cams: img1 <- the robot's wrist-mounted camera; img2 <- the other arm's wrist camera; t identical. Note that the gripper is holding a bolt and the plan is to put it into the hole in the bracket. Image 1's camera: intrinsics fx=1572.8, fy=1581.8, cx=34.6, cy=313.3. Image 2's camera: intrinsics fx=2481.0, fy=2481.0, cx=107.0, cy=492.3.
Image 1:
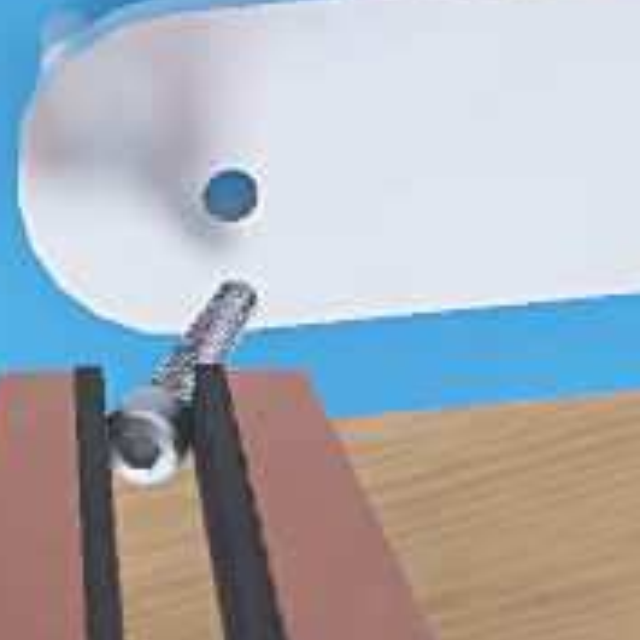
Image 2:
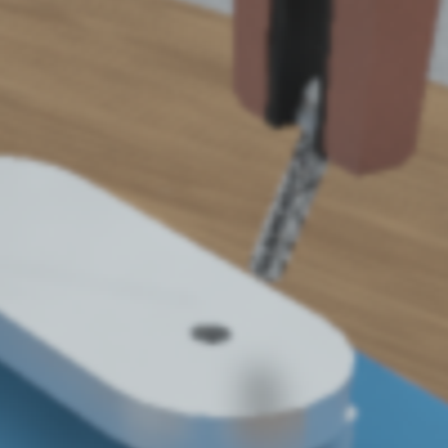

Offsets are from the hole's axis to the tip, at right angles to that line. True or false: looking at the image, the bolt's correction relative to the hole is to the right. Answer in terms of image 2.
False
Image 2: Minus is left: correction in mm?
-5.5 mm
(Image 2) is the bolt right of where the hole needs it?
yes
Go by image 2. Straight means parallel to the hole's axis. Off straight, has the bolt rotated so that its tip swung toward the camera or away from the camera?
Away from the camera
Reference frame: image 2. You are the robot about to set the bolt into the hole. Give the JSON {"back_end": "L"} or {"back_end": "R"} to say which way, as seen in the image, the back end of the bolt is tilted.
{"back_end": "R"}
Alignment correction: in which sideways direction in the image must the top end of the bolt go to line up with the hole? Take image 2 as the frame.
Left
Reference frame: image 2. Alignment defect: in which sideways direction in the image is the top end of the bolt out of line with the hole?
Right
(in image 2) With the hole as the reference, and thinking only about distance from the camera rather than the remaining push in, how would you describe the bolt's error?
Further from the camera than the target
